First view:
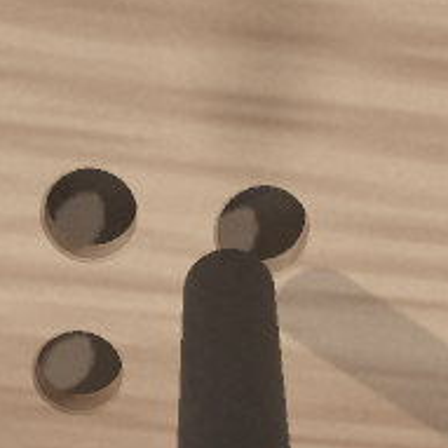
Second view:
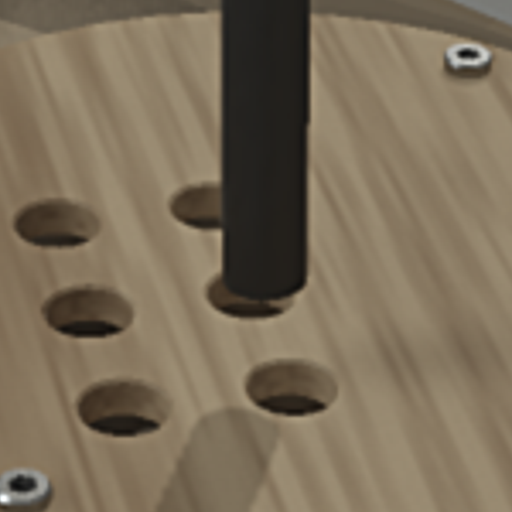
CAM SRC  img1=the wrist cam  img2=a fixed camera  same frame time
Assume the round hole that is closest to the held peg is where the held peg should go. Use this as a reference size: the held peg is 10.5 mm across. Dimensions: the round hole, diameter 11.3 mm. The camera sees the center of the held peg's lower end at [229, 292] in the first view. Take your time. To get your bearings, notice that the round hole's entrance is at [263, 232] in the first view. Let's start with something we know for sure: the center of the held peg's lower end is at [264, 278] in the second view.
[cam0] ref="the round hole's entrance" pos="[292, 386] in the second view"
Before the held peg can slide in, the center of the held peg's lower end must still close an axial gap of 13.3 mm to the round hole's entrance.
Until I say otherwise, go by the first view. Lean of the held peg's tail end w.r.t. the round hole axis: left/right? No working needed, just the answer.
Left
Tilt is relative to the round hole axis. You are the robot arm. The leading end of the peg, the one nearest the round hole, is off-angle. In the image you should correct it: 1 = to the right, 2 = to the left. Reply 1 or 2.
2
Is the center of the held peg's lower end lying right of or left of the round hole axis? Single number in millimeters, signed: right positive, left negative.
-5.2
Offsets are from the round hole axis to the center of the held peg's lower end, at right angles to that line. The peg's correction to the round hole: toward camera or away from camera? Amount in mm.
Toward camera, 1.3 mm.
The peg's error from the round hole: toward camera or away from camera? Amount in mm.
Away from camera, 1.3 mm.
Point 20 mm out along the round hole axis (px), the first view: [276, 296]
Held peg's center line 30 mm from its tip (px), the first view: [232, 416]
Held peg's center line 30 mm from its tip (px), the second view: [265, 57]
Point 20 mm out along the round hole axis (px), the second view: [298, 249]
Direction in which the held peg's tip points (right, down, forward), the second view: [0.02, 0.84, 0.54]
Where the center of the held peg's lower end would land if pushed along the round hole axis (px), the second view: [261, 367]
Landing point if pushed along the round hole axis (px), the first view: [223, 250]
